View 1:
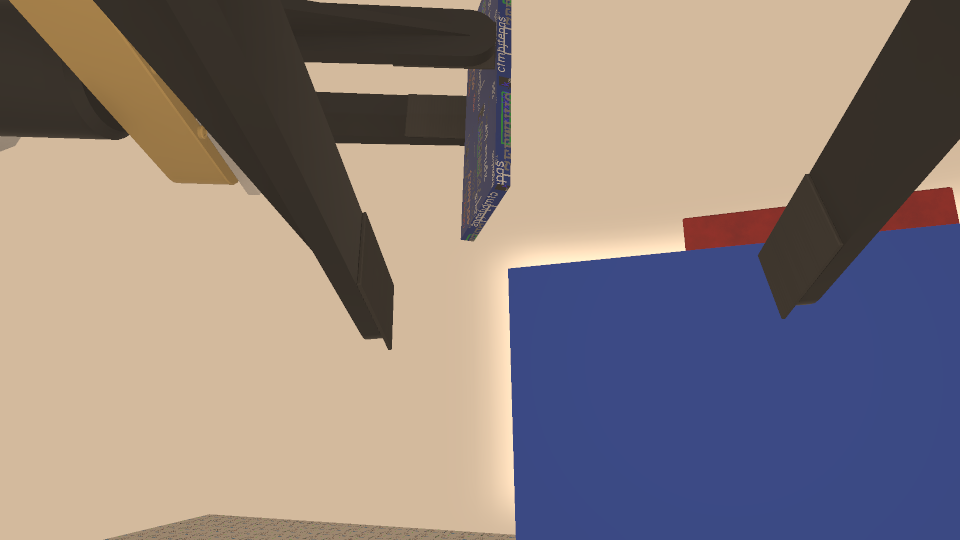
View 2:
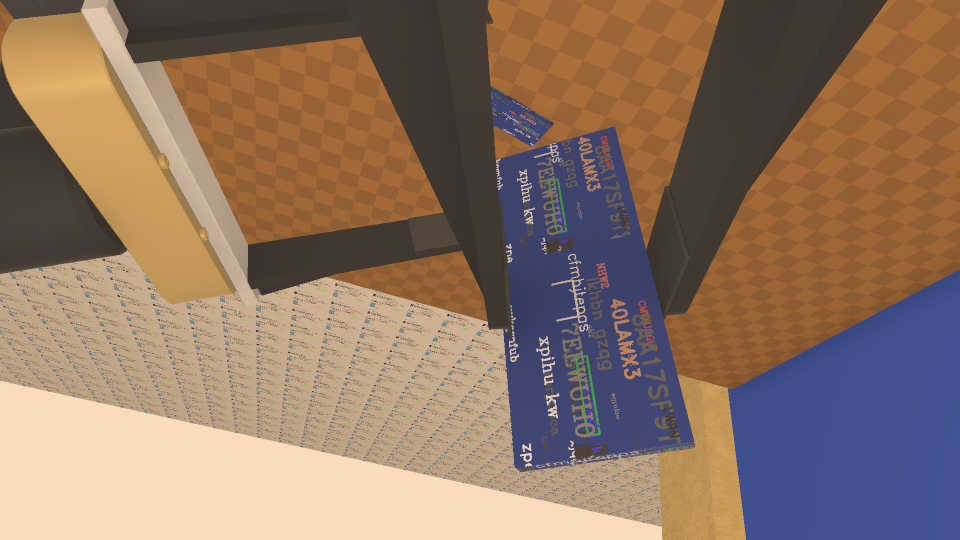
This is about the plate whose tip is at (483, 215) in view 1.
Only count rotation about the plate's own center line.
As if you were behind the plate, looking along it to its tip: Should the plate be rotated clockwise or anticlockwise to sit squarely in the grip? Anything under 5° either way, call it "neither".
Clockwise
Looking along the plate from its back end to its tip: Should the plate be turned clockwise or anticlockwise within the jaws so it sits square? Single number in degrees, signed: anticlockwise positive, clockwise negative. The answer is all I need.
-15
